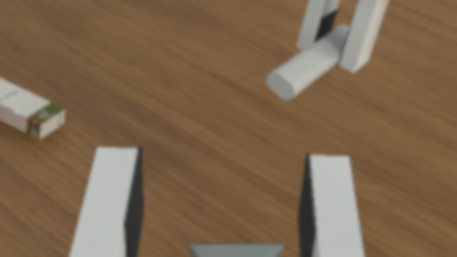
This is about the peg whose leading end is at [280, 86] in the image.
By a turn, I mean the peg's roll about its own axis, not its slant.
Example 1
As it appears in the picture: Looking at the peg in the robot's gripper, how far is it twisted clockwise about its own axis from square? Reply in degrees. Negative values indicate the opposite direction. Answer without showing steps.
+18

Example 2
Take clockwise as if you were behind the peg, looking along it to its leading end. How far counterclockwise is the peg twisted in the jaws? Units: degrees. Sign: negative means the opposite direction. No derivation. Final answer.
+18

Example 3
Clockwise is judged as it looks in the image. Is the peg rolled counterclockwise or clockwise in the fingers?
clockwise

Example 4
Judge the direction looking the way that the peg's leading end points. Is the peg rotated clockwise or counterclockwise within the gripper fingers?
counterclockwise
